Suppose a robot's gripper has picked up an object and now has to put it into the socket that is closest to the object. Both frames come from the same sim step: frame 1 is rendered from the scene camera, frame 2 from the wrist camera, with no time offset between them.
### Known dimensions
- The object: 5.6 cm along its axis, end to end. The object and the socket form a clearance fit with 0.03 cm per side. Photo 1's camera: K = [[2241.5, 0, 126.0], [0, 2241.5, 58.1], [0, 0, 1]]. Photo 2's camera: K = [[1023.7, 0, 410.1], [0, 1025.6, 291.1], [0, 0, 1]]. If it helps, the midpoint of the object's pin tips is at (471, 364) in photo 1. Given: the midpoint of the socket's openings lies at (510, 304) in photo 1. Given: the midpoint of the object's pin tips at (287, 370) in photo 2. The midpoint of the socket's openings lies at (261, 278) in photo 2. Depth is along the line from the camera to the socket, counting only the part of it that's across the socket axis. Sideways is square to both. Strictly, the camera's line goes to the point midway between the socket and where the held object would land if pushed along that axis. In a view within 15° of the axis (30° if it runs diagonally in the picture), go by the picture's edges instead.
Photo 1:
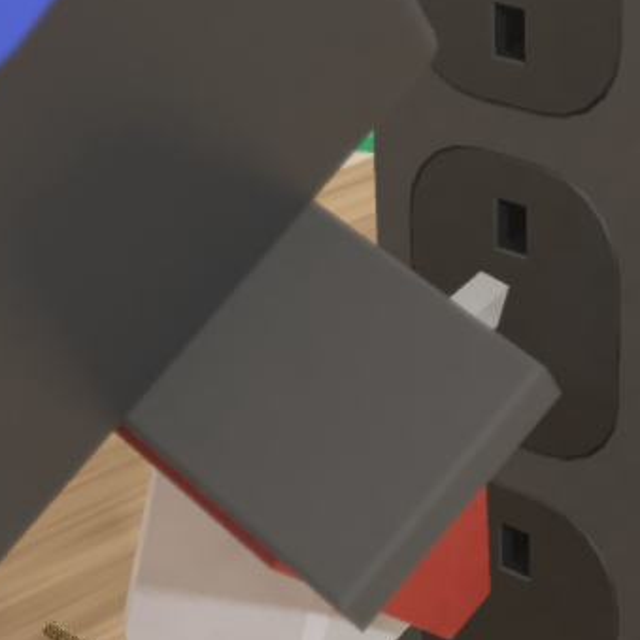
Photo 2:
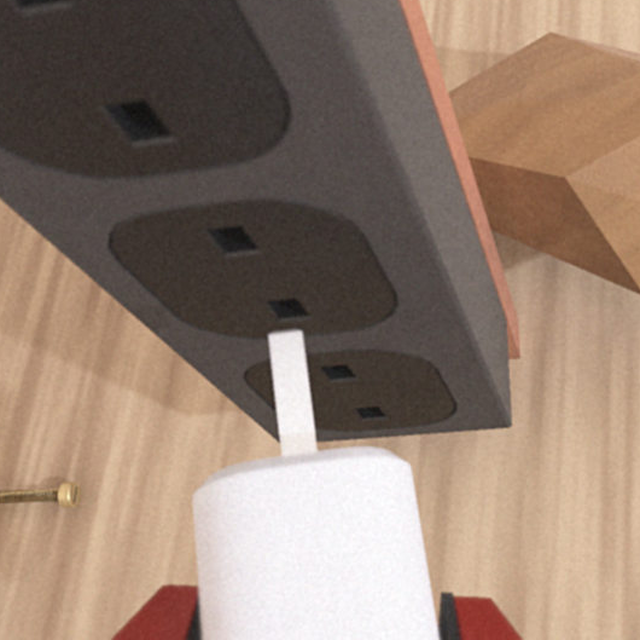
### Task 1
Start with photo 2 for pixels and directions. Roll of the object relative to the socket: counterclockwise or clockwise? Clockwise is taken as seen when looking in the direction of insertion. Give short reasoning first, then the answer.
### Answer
Across its tip, its midline runs from (273, 372) to (302, 369)
Matched to the socket, that would run from (273, 374) to (302, 367)
So it's rolled about 17° clockwise
Final answer: clockwise
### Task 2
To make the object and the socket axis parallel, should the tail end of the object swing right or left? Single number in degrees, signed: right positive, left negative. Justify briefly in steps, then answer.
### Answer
Tip at (287, 370)
30 mm back along its center line: (314, 599)
If it were straight, that would be at (277, 602)
The difference has a component of 37.4 px right
At about 8.24 px/mm, that's 37.4 / 8.24 = 4.5 mm
Its tail end leans asin(4.5 / 30) = 9° that way, so its tip points left
Final answer: -9
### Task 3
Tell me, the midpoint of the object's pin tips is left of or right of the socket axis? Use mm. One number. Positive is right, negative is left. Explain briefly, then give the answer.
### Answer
Tip at (287, 370), socket at (261, 278)
Gap along the axis ≈ 13.1 mm
Pushed straight in, it lands at (291, 283)
Its miss has a component of 30.4 px right
Scale that way ≈ 7.25 px/mm
Offset = 30.4 / 7.25 = 4.2 mm
Final answer: 4.2
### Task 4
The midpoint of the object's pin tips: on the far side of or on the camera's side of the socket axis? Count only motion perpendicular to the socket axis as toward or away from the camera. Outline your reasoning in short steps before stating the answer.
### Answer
Photo 2: tip at (287, 370), socket at (261, 278)
Photo 1: tip at (471, 364), socket at (510, 304)
Let g be the gap along the axis, d the offset away from photo 2's camera, and s the offset to the right in photo 2
s ≈ 4.2 mm
In photo 2 it looks 12.1 mm out along the axis: 0.9 g + 0.44 d - 0.01 s = 12.1
In photo 1 it looks 4.1 mm across the axis (down is positive): 0.5 d + 0.87 s = 4.1
Solving: g = 13.1 mm, d = 0.9 mm
Final answer: far side
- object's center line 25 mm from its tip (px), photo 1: (368, 457)
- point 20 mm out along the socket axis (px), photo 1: (414, 359)
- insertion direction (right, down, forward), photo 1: [0.72, -0.28, 0.64]
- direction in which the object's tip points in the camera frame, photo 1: [0.61, -0.35, 0.71]
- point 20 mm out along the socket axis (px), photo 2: (253, 417)
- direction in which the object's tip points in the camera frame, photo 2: [-0.16, -0.90, 0.41]
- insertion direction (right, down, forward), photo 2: [-0.01, -0.90, 0.43]
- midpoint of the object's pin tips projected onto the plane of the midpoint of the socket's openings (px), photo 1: (533, 327)
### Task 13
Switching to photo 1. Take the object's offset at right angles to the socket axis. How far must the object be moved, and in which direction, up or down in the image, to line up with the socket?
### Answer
4.1 mm up
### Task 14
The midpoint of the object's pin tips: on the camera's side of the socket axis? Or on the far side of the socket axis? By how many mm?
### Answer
1.3 mm to the camera's side
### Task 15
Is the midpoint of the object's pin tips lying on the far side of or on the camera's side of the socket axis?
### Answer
camera's side
